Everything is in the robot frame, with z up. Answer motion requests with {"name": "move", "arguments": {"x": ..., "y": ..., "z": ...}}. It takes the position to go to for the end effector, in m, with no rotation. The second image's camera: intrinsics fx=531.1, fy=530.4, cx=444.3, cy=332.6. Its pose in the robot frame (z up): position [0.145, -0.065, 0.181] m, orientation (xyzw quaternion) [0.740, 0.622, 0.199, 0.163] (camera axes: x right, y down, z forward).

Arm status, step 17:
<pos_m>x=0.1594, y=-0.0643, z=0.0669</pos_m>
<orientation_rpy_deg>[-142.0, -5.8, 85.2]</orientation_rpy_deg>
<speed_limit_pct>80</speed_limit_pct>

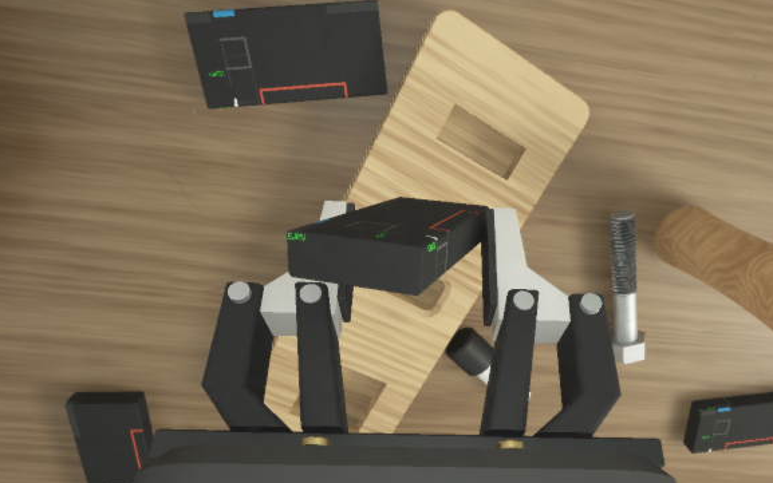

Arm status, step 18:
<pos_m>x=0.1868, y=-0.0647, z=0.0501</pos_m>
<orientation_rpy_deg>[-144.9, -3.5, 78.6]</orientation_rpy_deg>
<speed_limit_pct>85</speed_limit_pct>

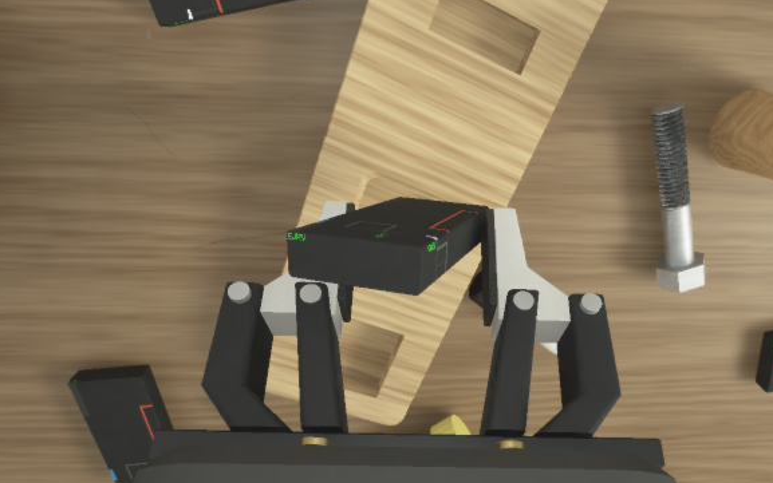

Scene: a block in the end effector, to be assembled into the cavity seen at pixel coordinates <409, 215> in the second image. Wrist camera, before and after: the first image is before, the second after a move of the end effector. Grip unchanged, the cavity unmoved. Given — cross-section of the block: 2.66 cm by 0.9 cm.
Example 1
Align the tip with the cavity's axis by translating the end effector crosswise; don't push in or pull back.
{"name": "move", "arguments": {"x": 0.1907, "y": -0.0738, "z": 0.0501}}
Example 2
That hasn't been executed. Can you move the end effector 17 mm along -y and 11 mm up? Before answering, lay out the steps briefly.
Now at x=0.1868, y=-0.0647, z=0.0501
Move by x=0.0000, y=-0.0170, z=0.0110
x: 0.1868 + 0.0000 = 0.1868
y: -0.0647 - 0.0170 = -0.0817
z: 0.0501 + 0.0110 = 0.0611
Answer: {"name": "move", "arguments": {"x": 0.1868, "y": -0.0817, "z": 0.0611}}
